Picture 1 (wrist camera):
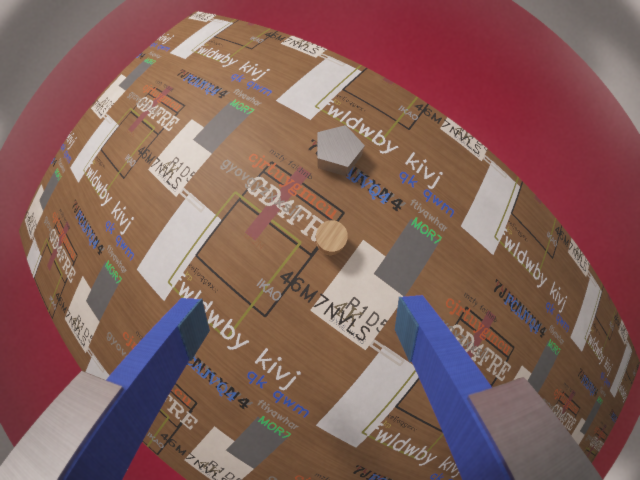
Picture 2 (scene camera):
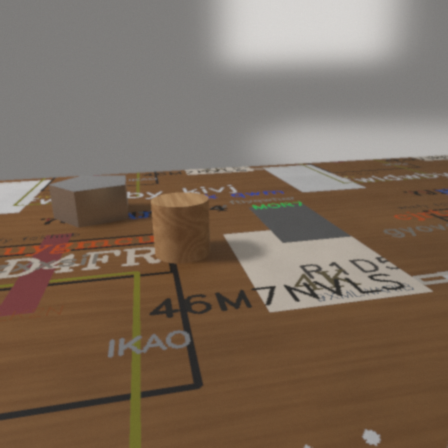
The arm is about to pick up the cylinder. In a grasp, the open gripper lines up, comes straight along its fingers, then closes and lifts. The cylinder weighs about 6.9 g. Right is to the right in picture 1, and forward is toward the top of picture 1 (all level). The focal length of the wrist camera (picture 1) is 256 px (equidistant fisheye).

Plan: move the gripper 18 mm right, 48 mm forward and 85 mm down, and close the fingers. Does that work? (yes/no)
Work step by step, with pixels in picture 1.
Open fingertips: (276, 244) and (385, 241)
Their height above the table: 19 mm
Way in: clear.
The fingers overlap it by 8 mm from their tips.
Width at the pads: 24 mm
Once gripped, the pads press on it head-on.
Weight: about 6.9 g
Center of mass: (331, 238)
The pads can hold that.
Answer: yes

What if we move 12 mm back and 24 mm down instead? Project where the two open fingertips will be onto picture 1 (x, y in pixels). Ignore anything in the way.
(224, 331) and (383, 330)

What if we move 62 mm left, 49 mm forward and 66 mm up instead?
(32, 179) and (205, 130)

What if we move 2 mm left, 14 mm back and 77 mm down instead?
(246, 322) and (363, 321)

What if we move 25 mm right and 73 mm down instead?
(280, 306) and (399, 301)

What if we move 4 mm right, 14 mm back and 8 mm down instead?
(219, 340) and (398, 338)

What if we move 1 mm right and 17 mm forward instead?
(208, 278) and (398, 275)

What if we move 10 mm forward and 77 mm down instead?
(249, 291) and (366, 289)

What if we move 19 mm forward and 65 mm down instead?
(245, 278) and (369, 276)
